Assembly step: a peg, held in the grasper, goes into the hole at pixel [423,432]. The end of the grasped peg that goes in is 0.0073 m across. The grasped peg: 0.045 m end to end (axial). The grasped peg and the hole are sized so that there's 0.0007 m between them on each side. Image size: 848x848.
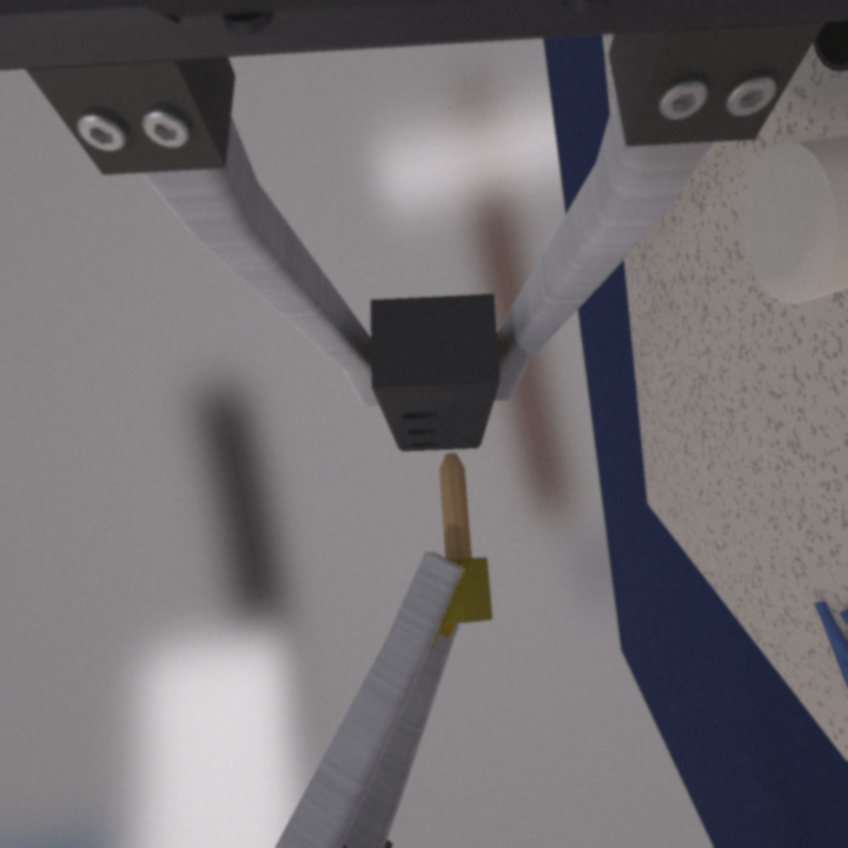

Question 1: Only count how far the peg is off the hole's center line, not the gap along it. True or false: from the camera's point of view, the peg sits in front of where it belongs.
False
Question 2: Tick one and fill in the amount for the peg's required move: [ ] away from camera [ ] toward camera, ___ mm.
Toward camera, 4.9 mm
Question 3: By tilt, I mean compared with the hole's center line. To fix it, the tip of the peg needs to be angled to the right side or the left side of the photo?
It needs to be angled to the right side.
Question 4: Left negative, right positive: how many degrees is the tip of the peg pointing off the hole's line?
-1.6°
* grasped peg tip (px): [450, 453]
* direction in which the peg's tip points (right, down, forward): [-0.06, -0.97, 0.25]
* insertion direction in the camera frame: [-0.03, -0.97, 0.22]
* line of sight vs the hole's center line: 78.1 degrees
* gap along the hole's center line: 5.6 mm
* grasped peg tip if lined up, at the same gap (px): [423, 452]
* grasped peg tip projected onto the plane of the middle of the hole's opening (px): [450, 434]
